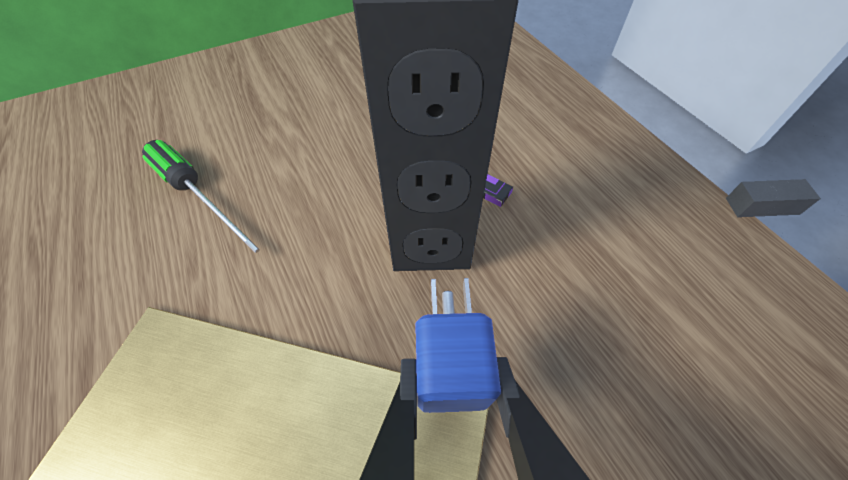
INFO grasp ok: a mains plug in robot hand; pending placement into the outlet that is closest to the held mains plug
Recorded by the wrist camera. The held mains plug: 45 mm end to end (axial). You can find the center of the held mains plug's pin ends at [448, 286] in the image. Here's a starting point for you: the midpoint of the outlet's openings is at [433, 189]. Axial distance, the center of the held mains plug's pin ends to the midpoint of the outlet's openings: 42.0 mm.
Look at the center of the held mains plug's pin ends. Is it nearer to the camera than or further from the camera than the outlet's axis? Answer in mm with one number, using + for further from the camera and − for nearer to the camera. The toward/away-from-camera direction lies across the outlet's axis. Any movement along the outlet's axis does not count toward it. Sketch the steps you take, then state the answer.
Tip at [448, 286], outlet at [433, 189]
Gap along the axis ≈ 42.0 mm
Pushed straight in, it lands at [442, 205]
Its miss has a component of 16.7 px further from the camera
Scale that way ≈ 1.43 px/mm
Offset = 16.7 / 1.43 = 11.7 mm
So: +11.7

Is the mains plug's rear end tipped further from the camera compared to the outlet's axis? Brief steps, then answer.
If it were straight, the mains plug would be seen about 63° from end-on
It's seen about 66° from end-on
Its rear end leans 66 - 63 = 3° further from the camera, so its tip points nearer to the camera
So: yes

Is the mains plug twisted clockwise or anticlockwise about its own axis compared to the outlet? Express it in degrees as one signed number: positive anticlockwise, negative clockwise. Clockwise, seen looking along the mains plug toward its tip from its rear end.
-1
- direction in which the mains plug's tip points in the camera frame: [-0.04, -0.86, 0.51]
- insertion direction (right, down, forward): [-0.03, -0.83, 0.56]
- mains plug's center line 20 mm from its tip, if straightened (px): [451, 334]
